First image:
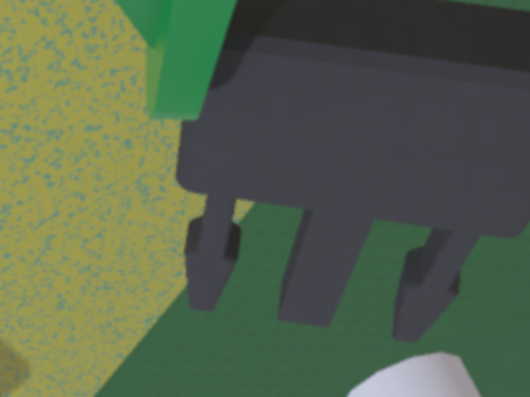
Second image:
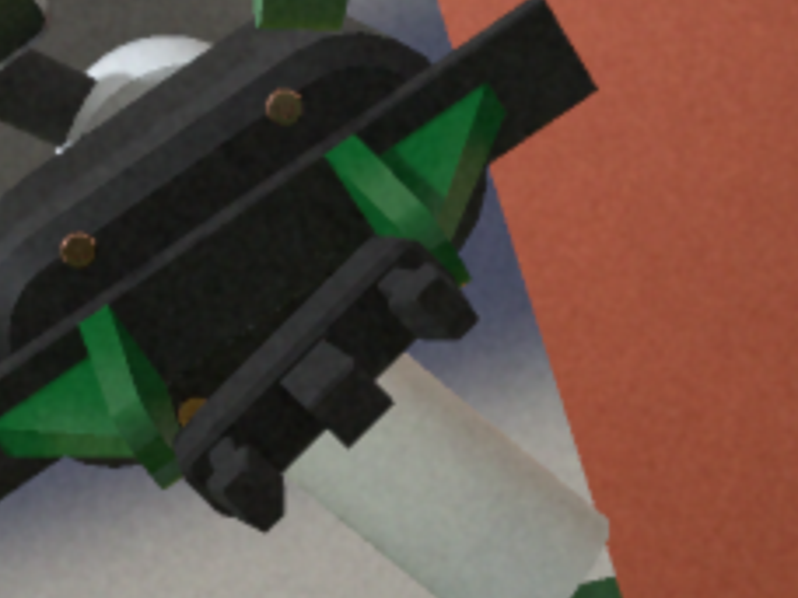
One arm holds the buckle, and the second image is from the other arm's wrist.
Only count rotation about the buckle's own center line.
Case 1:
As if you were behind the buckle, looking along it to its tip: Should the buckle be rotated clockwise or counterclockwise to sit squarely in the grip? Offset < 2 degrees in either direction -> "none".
Counterclockwise
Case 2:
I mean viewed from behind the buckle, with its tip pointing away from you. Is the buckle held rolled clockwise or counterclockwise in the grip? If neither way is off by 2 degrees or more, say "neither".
Clockwise
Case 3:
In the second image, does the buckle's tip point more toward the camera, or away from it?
Toward
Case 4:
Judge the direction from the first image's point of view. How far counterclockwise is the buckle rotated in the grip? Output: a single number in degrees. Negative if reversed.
-10.4
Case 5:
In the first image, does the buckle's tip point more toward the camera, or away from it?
Away
